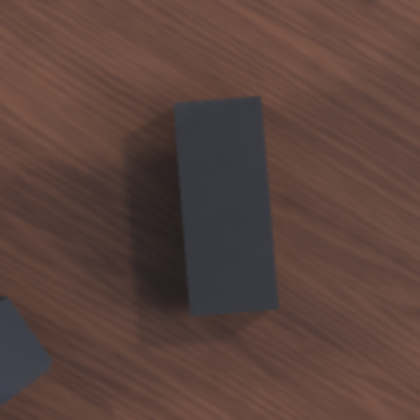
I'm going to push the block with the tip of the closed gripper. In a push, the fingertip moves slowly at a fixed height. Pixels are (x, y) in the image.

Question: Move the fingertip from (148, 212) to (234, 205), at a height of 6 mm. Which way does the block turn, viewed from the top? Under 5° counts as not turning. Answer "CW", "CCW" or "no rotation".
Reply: no rotation
